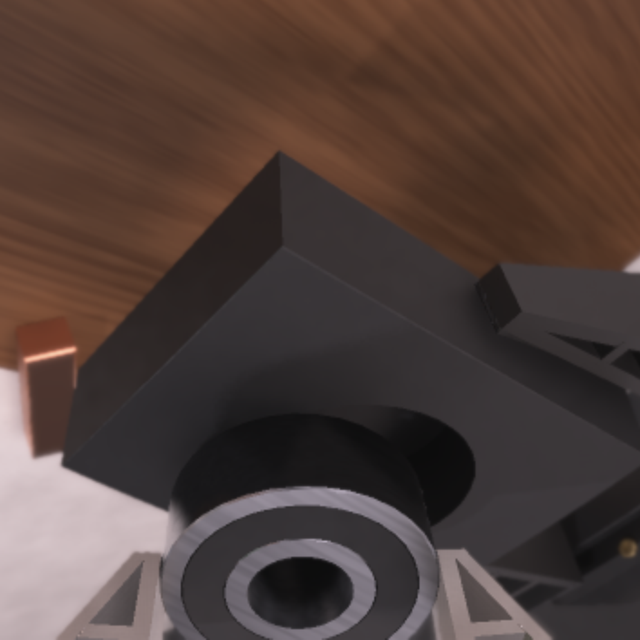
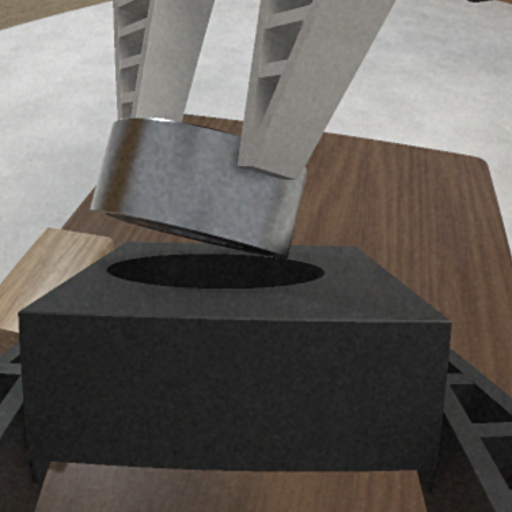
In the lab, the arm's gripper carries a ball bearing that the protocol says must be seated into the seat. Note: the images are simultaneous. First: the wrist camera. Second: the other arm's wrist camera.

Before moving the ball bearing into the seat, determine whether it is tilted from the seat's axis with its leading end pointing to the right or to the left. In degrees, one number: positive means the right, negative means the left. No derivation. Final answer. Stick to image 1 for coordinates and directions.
-1
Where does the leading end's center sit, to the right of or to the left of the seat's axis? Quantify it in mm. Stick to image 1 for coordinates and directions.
8.9 mm left
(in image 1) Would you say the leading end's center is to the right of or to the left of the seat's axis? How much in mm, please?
8.9 mm left
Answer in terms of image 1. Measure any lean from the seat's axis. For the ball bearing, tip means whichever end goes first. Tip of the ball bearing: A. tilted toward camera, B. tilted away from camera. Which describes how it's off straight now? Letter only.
B
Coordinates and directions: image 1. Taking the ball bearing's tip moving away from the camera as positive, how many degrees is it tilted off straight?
16°
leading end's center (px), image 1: [296, 516]
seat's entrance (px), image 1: [350, 485]
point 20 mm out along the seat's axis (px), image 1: [359, 592]
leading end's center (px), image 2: [188, 234]
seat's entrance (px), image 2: [215, 268]
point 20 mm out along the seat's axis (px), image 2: [217, 161]
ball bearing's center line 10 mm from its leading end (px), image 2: [200, 185]
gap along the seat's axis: 5.6 mm
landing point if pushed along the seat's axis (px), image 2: [188, 262]
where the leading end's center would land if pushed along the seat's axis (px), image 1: [295, 488]
